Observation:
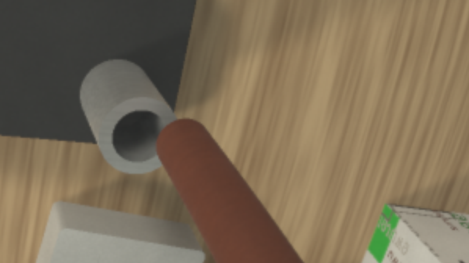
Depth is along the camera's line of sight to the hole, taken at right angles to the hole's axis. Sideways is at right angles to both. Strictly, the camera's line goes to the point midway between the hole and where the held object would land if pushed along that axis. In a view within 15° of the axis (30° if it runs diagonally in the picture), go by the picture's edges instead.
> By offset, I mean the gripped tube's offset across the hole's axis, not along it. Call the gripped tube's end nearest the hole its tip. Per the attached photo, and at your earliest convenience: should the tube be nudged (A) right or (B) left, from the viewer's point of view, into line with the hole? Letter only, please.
B

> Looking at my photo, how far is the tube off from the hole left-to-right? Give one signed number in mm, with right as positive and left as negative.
+7.7 mm
